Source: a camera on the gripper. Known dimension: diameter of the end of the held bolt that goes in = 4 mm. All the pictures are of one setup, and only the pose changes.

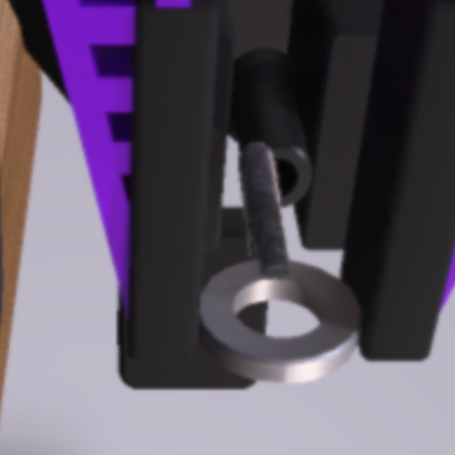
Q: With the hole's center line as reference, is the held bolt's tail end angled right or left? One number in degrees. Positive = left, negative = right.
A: 1
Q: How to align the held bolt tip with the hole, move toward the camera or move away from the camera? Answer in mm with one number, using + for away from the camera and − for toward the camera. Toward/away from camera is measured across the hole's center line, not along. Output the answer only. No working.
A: 3
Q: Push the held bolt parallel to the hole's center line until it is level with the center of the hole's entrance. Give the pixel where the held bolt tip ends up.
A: [254, 157]

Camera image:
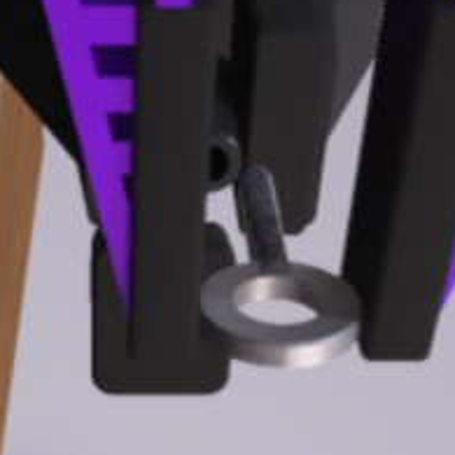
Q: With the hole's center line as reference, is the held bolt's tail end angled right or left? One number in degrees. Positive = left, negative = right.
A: 0
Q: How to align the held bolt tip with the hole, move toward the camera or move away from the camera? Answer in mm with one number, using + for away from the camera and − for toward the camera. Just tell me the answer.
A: 2
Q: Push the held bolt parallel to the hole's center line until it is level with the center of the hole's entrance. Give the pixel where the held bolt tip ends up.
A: [245, 135]

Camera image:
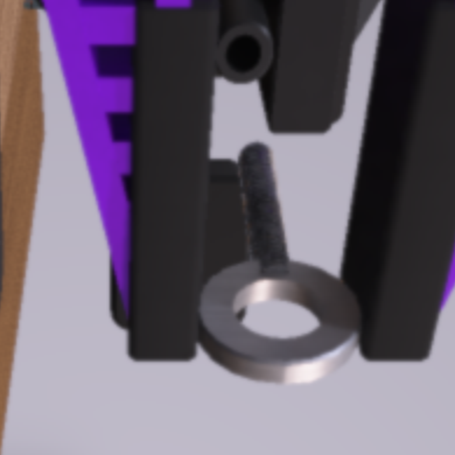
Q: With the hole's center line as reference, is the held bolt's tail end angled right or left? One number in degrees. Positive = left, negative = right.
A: 2
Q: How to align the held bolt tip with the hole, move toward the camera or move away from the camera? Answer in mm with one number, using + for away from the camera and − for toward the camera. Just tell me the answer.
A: 0
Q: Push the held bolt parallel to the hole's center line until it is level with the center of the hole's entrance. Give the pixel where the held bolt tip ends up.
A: [236, 59]

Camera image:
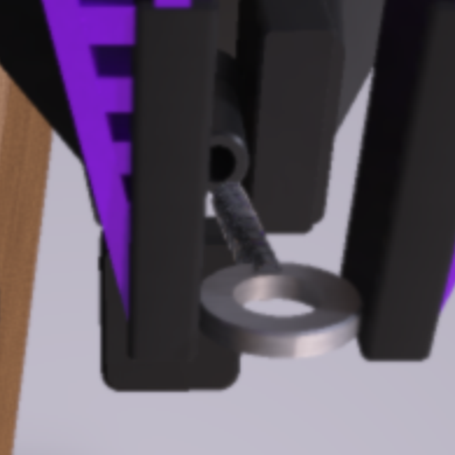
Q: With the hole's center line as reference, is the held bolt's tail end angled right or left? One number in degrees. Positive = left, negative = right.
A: -7
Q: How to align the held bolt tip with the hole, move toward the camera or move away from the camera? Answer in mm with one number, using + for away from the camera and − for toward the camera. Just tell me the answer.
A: 1
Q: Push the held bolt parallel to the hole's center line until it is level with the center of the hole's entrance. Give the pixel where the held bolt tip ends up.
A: [221, 154]

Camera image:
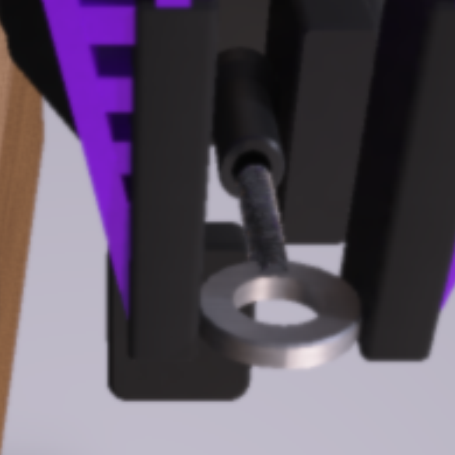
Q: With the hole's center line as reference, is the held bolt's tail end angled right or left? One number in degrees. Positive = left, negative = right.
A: 0
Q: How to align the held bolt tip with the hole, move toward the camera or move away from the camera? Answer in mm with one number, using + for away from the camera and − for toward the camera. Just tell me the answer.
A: 0
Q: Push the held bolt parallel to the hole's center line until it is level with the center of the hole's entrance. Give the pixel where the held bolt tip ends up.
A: [251, 170]

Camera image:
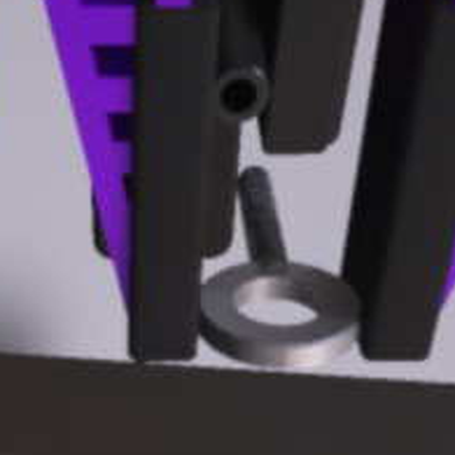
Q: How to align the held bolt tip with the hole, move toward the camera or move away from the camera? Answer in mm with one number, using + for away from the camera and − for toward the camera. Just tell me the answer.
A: 1
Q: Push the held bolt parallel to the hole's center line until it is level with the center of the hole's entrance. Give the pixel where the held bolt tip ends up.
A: [238, 86]
